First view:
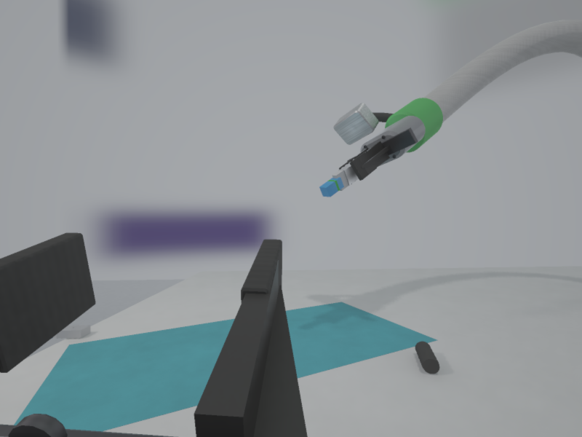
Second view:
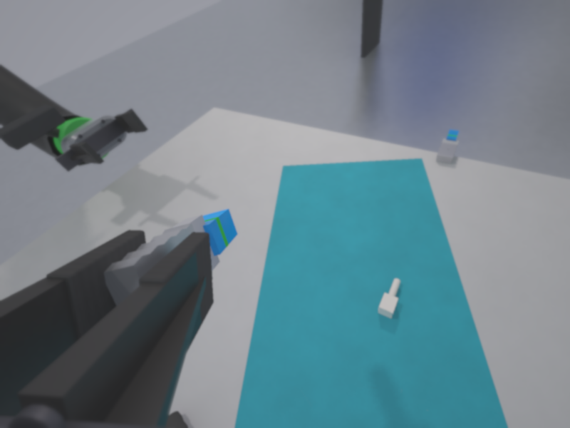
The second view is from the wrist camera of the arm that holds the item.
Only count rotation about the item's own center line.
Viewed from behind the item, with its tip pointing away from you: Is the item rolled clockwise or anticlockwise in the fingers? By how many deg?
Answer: 17.4 deg anticlockwise

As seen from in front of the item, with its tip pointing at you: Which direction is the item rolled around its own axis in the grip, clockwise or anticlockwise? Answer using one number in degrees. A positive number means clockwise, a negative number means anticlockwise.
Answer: +17.4

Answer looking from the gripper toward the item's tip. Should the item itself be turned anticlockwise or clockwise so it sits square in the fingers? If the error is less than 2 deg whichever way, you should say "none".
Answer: Clockwise
